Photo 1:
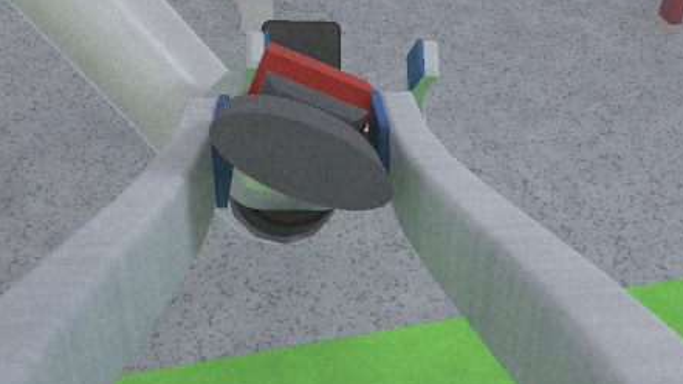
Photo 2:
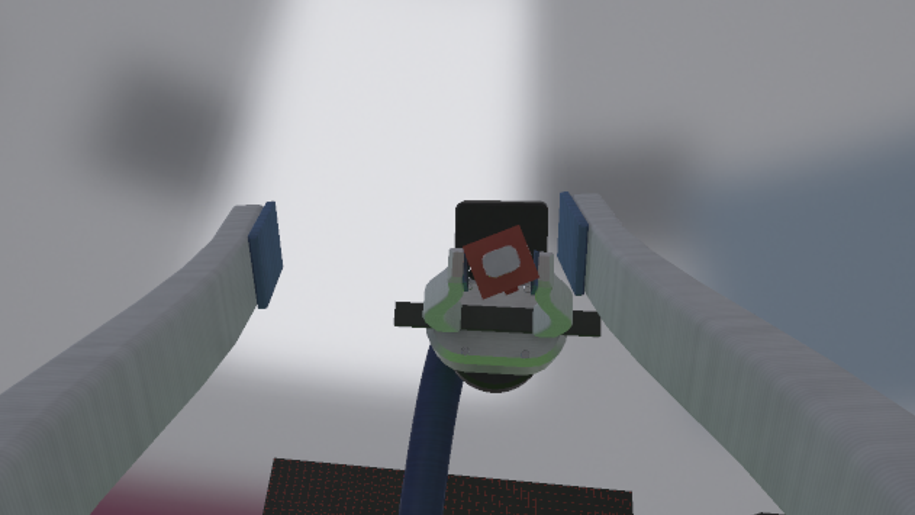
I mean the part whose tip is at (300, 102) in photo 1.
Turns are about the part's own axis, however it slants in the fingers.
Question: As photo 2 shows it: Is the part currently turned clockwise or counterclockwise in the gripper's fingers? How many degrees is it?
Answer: 24° counterclockwise
